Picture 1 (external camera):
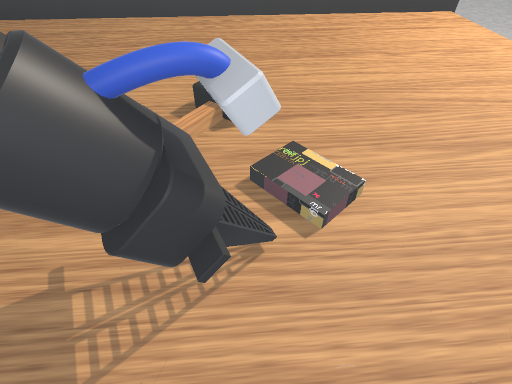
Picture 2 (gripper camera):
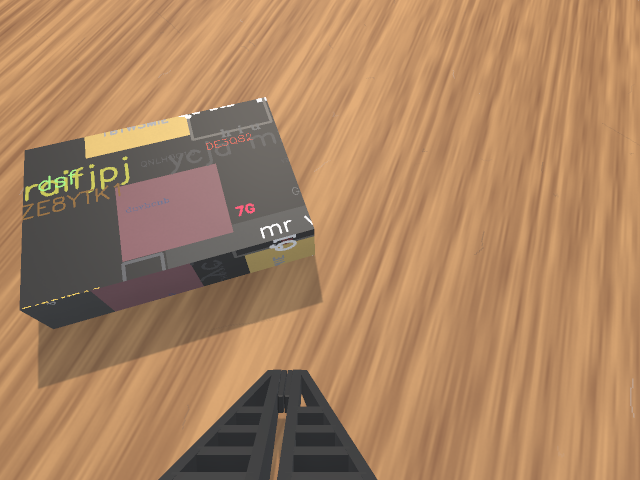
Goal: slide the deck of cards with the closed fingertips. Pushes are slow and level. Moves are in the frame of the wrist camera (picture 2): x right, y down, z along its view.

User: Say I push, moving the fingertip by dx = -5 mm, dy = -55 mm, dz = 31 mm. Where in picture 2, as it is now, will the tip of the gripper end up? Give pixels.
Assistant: (280, 210)

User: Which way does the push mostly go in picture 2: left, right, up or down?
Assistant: up

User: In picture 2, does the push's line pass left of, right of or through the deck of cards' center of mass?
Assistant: Right of it

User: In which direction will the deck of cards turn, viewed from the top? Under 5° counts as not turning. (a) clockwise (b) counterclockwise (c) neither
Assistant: b
